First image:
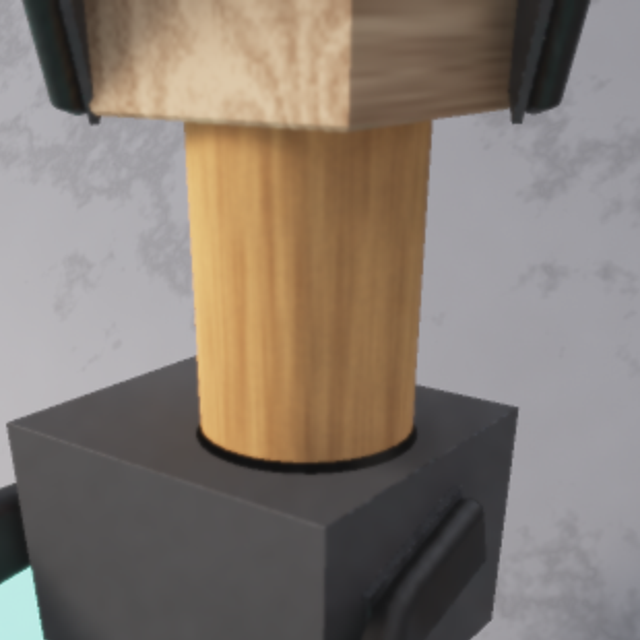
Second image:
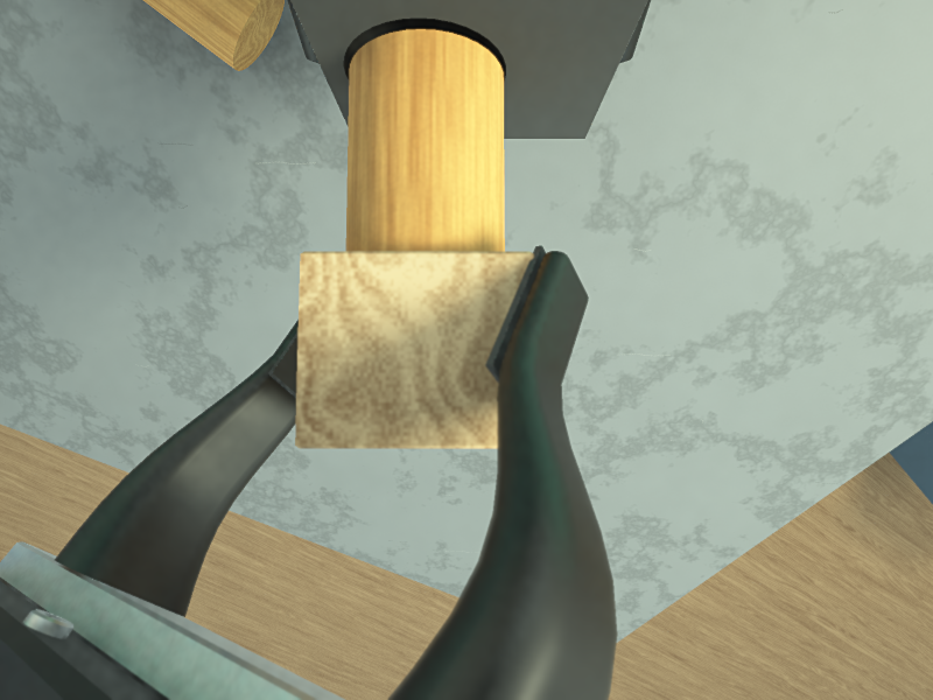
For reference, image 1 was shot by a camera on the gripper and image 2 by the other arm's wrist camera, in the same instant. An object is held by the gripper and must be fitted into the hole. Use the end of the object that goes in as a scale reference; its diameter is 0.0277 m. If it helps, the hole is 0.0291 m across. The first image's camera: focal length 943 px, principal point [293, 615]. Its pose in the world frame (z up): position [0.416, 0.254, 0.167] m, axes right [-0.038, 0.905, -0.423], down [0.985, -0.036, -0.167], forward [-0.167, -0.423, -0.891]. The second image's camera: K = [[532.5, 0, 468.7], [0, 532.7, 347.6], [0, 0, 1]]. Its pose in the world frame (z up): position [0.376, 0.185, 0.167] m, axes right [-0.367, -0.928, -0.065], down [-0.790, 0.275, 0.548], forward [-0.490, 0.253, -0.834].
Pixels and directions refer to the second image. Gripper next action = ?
It's lined up and straight, so guide it straight in.

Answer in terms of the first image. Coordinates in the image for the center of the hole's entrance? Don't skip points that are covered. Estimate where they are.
[306, 429]

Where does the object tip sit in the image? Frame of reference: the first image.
[306, 420]

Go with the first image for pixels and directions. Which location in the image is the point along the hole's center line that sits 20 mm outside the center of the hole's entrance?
[307, 271]

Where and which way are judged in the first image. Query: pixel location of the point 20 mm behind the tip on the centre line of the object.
[307, 261]

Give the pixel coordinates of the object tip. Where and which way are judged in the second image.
[427, 81]

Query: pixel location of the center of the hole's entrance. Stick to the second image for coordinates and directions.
[425, 74]

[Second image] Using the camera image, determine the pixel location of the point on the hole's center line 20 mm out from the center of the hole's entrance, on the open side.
[425, 181]

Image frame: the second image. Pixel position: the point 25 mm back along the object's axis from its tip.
[426, 215]

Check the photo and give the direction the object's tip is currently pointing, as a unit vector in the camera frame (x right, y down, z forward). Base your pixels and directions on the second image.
[0.00, -1.00, 0.08]

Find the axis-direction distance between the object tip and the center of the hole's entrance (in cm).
0.1

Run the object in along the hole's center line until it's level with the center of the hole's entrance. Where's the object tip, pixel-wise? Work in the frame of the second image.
[427, 75]

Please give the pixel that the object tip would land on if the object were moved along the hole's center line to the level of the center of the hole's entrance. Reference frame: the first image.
[306, 428]

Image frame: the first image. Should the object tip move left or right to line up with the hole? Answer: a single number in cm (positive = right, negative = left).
0.0
